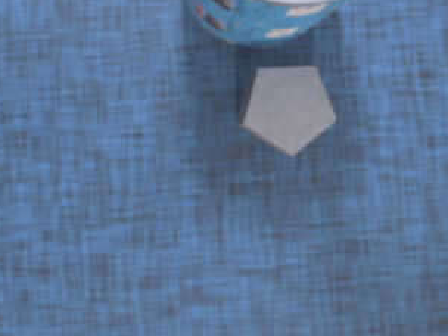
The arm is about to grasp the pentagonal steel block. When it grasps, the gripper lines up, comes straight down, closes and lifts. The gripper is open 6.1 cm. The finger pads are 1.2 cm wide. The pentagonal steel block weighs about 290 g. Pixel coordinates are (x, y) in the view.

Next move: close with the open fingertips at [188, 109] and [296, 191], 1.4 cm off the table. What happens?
The fingers miss it, and close on air.
